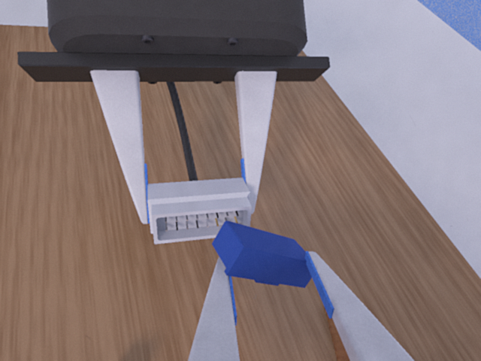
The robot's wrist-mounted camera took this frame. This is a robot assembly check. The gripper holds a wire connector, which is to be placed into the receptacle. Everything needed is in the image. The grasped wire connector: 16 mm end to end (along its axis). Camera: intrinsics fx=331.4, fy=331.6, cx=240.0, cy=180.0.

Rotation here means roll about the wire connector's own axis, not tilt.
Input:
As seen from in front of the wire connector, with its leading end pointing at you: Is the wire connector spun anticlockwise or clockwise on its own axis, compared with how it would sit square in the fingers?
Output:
anticlockwise
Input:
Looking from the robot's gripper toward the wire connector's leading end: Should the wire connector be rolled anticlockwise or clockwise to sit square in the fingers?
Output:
anticlockwise
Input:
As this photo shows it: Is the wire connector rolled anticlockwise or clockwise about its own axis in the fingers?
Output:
clockwise
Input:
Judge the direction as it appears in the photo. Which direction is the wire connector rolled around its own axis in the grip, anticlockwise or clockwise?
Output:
clockwise
